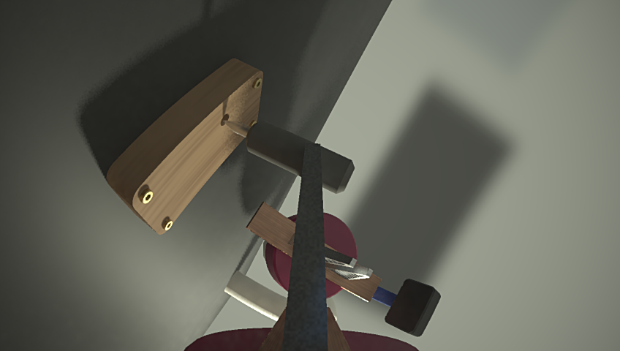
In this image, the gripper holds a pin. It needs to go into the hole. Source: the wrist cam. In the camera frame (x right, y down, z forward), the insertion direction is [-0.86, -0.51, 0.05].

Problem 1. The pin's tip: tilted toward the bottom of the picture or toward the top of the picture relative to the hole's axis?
down
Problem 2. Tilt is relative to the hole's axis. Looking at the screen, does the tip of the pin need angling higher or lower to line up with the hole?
Higher
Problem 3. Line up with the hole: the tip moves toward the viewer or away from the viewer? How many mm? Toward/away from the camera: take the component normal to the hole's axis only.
away, 1 mm
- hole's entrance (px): [224, 119]
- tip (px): [223, 120]
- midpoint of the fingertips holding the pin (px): [312, 155]
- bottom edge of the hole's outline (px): [221, 125]
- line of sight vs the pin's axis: 59°
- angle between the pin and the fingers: 65°
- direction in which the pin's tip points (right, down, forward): [-0.89, -0.43, 0.16]
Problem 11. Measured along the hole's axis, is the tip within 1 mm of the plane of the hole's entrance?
yes
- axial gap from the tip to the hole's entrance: 0 mm
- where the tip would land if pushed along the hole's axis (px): [222, 120]
